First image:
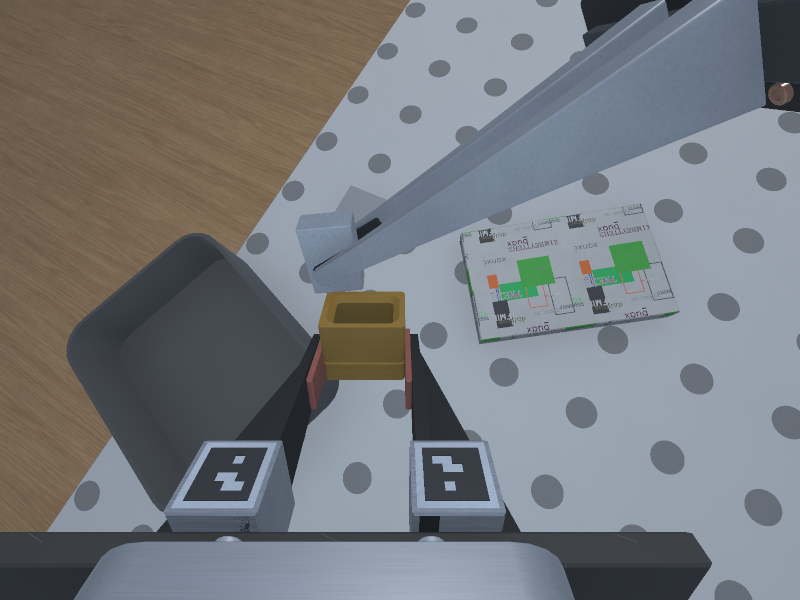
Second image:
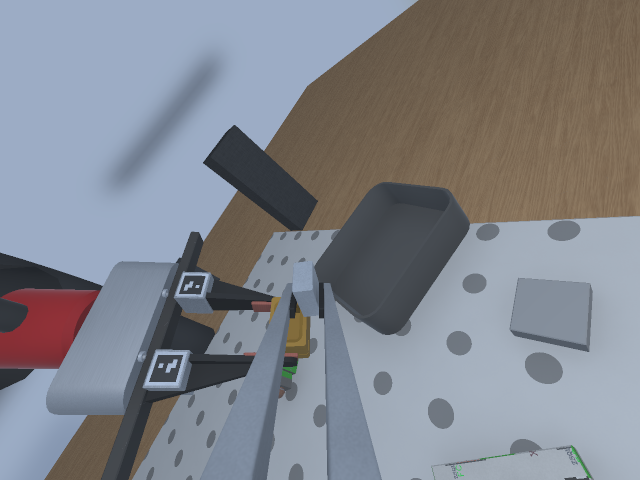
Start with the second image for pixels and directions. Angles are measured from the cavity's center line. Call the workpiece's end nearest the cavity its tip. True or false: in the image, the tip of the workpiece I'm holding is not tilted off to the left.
True
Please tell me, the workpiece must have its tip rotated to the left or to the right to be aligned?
To the left.
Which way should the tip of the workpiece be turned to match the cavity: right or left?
Left
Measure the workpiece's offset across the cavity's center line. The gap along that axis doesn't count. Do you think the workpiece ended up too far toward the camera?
No
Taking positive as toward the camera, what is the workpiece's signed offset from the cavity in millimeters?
-5.1 mm
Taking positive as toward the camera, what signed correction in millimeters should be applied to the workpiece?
+5.1 mm
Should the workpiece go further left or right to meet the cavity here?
left
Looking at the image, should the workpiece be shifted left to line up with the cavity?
Yes
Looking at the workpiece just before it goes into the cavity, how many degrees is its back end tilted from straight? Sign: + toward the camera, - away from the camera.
-7°
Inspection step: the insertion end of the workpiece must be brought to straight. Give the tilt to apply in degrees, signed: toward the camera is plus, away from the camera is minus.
-7°
